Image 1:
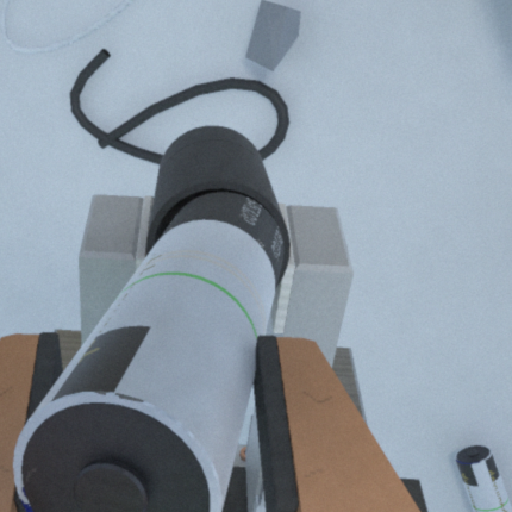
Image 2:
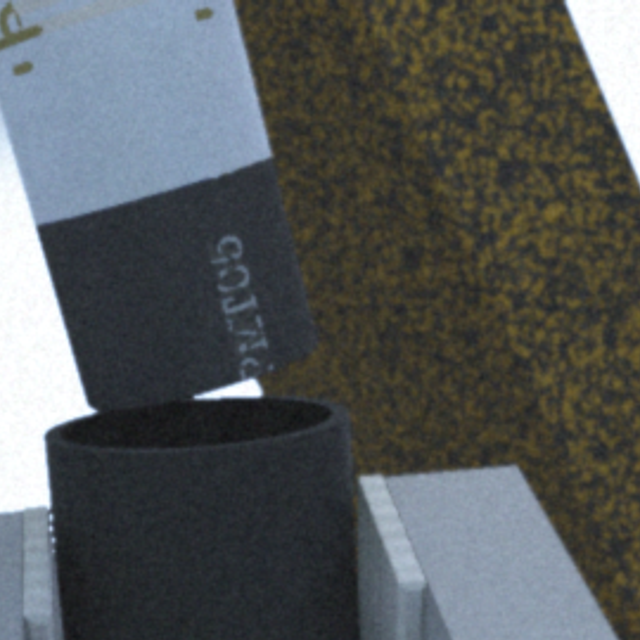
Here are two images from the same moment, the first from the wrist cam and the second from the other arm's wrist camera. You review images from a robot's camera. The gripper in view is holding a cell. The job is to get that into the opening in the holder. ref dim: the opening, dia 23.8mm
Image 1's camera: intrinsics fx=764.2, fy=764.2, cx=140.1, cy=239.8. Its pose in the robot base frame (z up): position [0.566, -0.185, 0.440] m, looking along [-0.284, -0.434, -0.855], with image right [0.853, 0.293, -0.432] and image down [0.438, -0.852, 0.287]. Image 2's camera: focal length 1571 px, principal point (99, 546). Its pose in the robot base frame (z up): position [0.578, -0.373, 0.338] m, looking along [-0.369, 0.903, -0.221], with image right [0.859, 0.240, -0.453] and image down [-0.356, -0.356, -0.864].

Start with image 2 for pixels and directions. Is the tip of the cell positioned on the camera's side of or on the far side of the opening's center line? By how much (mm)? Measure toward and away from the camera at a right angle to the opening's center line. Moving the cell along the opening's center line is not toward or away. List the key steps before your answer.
Image 2: tip at (202, 376), opening at (194, 421)
Image 1: tip at (224, 248), opening at (217, 250)
Let g be the gap along the axis, d the offset away from image 2's camera, and s the offset to the right in image 2
s ≈ 0.9 mm
In image 2 it looks 3.9 mm out along the axis: 0.99 g + 0.17 d = 3.9
In image 1 it looks -0.3 mm out along the axis: 0.35 g - 0.92 d + 0.2 s = -0.3
Solving: g = 3.6 mm, d = 1.9 mm
Final answer: Far side, 1.9 mm
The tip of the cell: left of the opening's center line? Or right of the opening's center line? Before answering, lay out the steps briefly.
Tip at (202, 376), opening at (194, 421)
Gap along the axis ≈ 3.6 mm
Pushed straight in, it lands at (205, 417)
Its miss has a component of 10.6 px right
Scale that way ≈ 11.43 px/mm
Offset = 10.6 / 11.43 = 0.9 mm
Final answer: Right
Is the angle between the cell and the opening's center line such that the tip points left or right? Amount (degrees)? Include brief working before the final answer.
Tip at (202, 376)
20 mm back along its center line: (140, 150)
If it were straight, that would be at (185, 142)
The difference has a component of 45.1 px left
At about 11.83 px/mm, that's 45.1 / 11.83 = 3.8 mm
Its tail end leans asin(3.8 / 20) = 11° that way, so its tip points right
Final answer: Right, 11°
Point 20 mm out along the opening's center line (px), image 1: (221, 293)
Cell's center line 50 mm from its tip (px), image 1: (160, 386)
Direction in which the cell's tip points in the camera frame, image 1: [0.25, -0.32, 0.91]
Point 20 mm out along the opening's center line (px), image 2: (177, 187)
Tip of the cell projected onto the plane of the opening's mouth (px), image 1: (224, 241)
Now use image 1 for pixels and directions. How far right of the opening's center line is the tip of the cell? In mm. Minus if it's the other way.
1.4
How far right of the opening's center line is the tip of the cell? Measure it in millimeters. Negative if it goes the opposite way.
1.4
